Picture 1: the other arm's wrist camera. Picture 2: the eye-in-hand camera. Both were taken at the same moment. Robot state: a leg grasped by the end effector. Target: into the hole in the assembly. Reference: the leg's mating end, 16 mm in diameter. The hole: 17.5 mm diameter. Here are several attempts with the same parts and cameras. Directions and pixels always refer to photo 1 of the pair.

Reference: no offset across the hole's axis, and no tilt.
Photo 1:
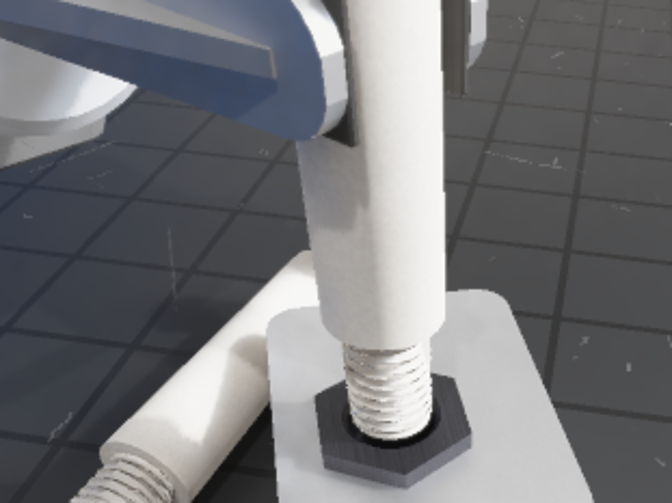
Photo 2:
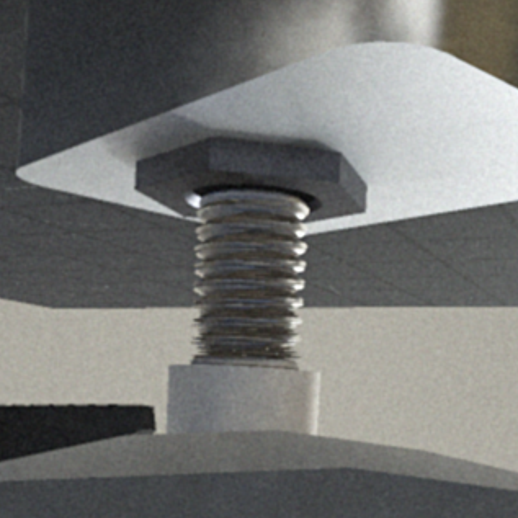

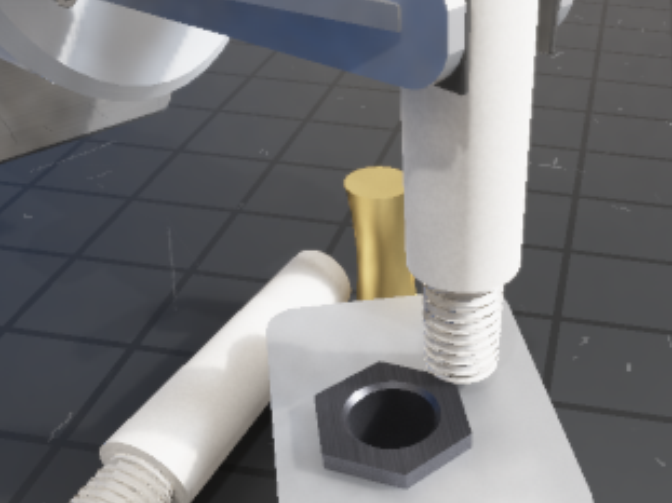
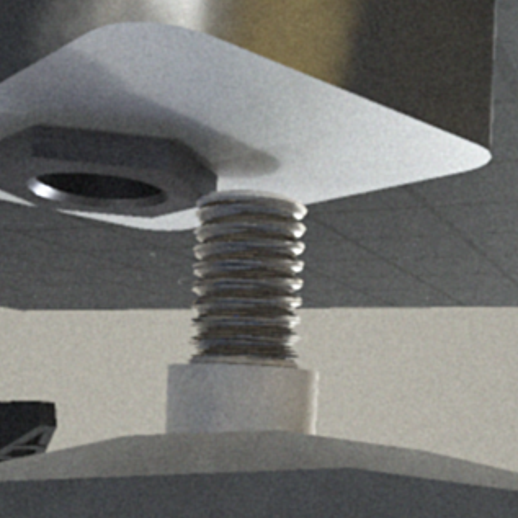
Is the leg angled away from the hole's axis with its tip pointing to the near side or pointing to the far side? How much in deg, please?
0°

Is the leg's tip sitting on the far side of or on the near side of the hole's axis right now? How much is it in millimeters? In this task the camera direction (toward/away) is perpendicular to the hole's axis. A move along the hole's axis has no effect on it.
far side, 16 mm

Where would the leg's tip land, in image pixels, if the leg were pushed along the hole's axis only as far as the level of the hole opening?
(461, 362)
